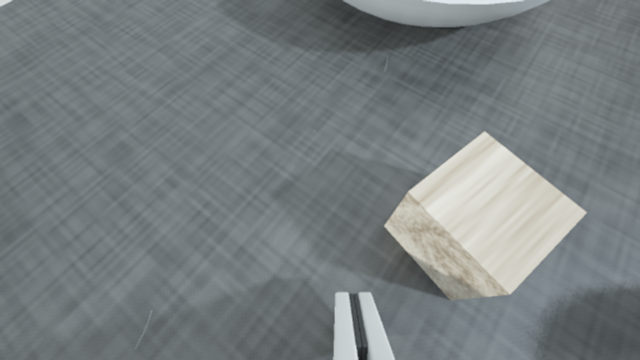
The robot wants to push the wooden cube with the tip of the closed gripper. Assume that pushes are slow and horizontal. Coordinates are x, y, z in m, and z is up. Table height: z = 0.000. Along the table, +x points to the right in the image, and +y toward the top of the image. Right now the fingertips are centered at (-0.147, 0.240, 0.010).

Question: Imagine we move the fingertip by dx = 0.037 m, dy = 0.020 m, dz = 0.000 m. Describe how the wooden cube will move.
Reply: It slides, and turns counterclockwise by about 10° (seen from above).

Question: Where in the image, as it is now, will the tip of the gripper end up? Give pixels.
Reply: (450, 258)

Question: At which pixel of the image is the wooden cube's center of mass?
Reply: (466, 220)

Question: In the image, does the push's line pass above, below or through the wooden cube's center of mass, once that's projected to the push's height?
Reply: Below it

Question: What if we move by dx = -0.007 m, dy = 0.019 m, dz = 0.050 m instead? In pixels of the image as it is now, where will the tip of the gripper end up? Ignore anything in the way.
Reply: (337, 220)
